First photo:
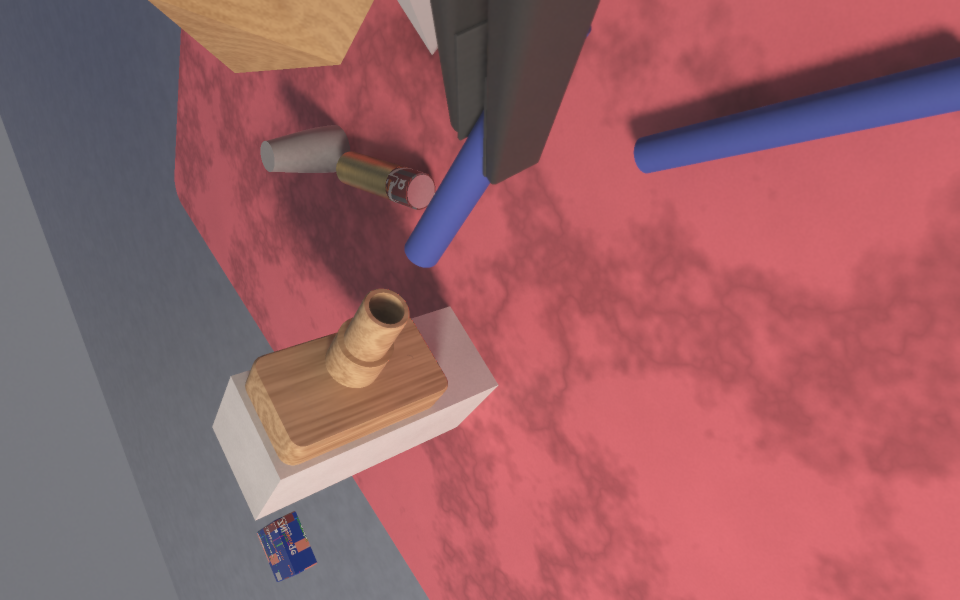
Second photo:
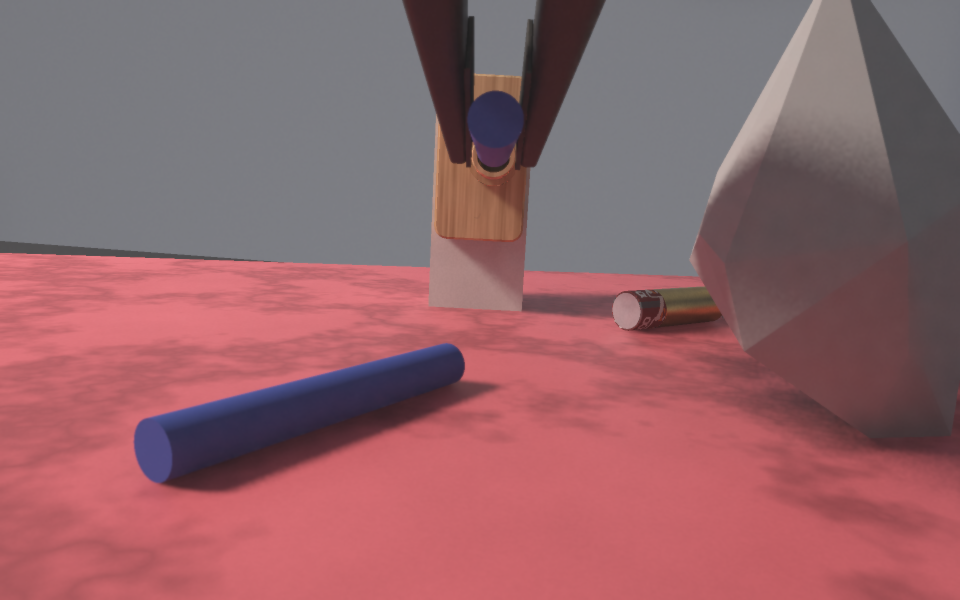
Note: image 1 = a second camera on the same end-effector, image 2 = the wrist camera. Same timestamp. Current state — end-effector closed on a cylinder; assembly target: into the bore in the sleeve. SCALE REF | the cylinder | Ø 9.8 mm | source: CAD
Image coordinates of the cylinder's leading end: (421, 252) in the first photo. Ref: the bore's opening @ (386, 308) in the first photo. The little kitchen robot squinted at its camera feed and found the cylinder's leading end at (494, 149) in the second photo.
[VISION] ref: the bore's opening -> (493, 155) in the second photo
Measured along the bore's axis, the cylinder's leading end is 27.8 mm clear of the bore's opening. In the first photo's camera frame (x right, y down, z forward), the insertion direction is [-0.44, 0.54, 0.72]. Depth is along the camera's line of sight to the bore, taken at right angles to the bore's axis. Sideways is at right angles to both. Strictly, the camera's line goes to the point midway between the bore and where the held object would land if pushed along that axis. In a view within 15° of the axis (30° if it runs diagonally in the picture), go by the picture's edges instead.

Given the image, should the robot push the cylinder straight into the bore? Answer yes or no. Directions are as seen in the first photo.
Yes. It's lined up and straight, so slide it straight in.
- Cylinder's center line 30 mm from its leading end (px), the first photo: (469, 176)
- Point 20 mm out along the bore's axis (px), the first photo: (411, 269)
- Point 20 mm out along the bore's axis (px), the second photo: (493, 151)
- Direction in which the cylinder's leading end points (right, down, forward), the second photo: [0.01, -0.15, 0.99]
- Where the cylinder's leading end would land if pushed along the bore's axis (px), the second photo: (493, 155)
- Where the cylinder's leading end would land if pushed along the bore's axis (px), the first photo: (387, 308)
